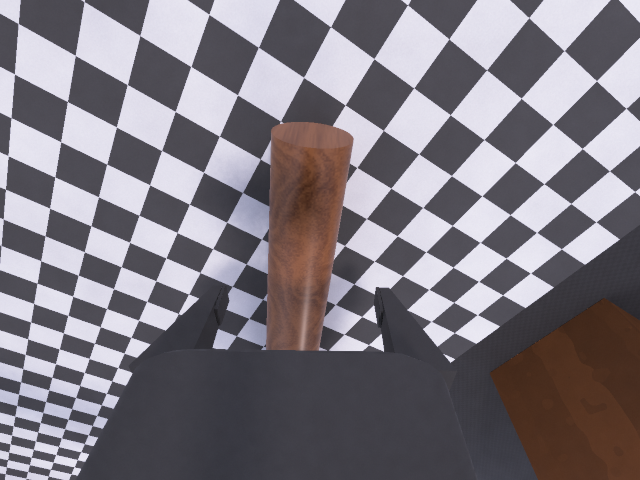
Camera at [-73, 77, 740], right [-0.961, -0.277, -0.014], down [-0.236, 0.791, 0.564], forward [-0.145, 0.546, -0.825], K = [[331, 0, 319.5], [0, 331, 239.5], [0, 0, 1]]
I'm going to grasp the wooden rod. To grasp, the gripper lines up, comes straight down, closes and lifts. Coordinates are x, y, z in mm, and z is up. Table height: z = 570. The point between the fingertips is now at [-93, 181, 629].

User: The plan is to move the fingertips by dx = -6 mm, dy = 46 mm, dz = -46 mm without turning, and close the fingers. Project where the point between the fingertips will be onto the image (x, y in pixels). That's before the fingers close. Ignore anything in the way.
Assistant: [297, 295]

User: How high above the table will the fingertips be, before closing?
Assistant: 13 mm

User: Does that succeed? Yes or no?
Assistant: Yes

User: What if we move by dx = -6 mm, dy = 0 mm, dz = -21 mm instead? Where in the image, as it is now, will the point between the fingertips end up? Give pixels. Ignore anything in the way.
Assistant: [315, 268]

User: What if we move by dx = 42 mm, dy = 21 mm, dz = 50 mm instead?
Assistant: [160, 409]

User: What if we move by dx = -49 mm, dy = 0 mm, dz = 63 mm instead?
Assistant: [437, 462]

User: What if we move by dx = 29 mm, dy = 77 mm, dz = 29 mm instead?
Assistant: [203, 430]

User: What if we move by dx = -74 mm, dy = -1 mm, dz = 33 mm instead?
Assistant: [473, 387]

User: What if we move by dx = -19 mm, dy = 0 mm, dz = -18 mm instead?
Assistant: [340, 276]

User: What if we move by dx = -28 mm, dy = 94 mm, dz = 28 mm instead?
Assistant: [305, 457]

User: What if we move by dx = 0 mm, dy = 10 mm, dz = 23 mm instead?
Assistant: [291, 350]
